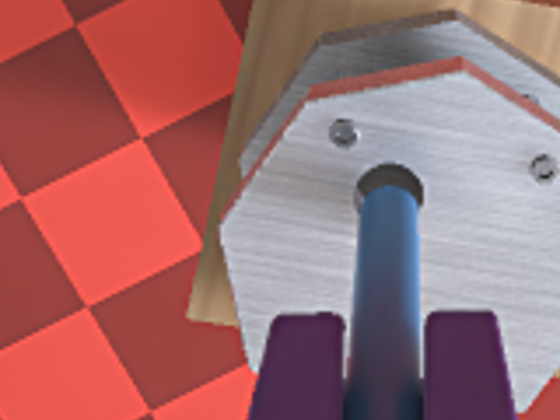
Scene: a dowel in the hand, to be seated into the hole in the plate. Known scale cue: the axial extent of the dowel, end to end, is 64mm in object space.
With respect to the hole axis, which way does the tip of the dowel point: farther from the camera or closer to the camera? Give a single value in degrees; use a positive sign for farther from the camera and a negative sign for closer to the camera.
0
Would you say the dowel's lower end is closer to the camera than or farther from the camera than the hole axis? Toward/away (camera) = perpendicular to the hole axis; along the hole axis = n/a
Farther
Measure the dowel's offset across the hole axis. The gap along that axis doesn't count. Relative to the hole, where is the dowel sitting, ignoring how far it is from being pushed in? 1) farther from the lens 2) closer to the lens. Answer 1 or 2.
1
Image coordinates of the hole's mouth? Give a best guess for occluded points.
(388, 196)
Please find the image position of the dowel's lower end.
(388, 214)
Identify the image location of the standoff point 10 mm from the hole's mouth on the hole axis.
(387, 231)
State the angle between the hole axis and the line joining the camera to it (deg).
30
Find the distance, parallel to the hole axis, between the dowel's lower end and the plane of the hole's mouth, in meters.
0.0023 m
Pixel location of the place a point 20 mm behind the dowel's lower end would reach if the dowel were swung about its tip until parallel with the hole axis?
(386, 291)
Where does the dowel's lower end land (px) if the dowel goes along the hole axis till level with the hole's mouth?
(389, 206)
